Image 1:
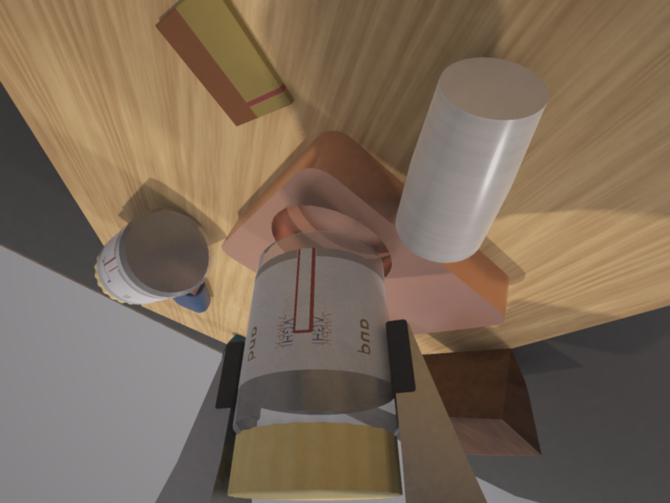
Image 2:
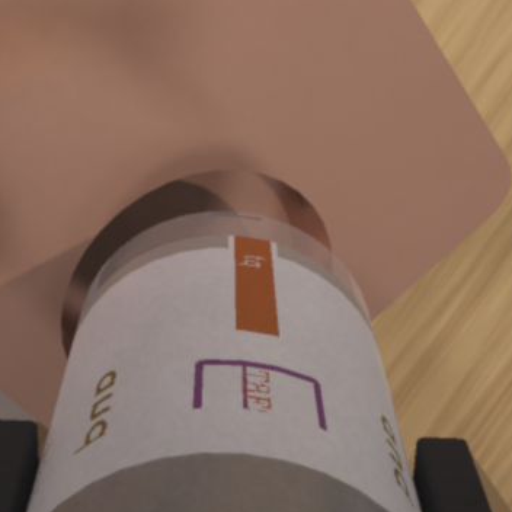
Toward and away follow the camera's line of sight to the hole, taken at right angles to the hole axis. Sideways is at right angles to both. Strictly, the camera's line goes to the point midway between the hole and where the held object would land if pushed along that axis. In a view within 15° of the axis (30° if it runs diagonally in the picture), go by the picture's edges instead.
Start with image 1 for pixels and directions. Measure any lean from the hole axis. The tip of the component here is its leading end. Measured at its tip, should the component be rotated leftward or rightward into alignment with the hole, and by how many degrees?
Rightward, 18°
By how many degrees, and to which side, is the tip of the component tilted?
18° to the left
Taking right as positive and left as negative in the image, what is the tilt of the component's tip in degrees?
-18°
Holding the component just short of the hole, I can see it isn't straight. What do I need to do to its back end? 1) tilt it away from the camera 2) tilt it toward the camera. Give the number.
1
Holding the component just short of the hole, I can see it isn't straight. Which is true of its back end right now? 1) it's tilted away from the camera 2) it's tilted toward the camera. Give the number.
2
